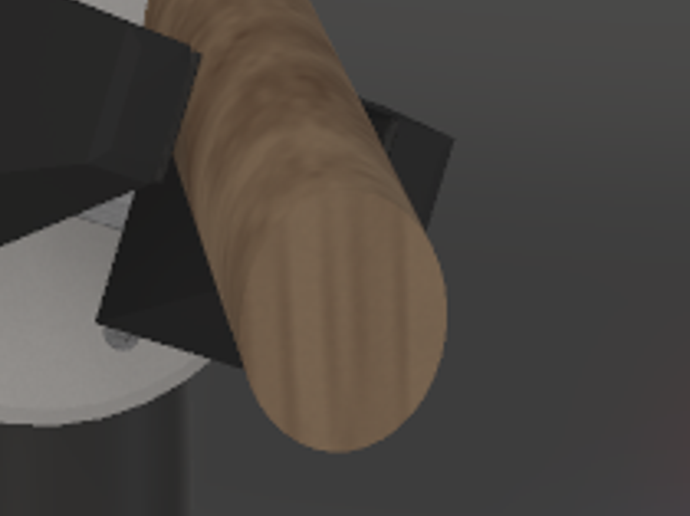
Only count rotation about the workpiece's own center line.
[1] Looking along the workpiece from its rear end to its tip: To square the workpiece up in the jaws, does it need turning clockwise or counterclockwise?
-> Counterclockwise
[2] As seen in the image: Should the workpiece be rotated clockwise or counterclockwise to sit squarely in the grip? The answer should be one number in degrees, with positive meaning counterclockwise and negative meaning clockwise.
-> -27
